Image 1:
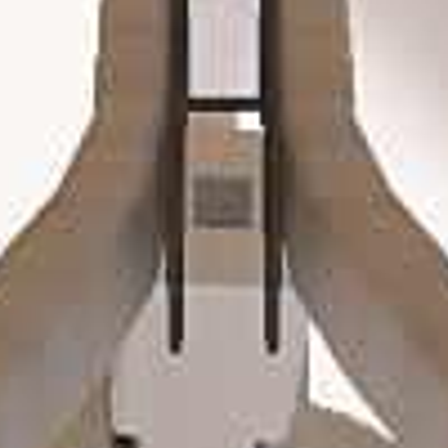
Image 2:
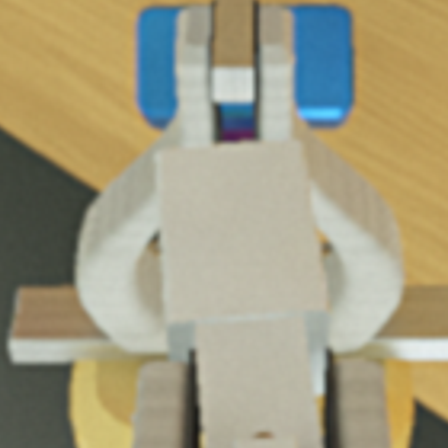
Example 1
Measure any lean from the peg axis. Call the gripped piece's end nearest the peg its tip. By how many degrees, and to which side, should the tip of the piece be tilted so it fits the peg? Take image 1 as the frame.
5° to the left

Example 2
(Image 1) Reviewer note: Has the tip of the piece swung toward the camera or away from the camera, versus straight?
The tip has swung 8° away from the camera.

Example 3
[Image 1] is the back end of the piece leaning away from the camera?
no

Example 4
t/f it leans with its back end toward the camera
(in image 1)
true
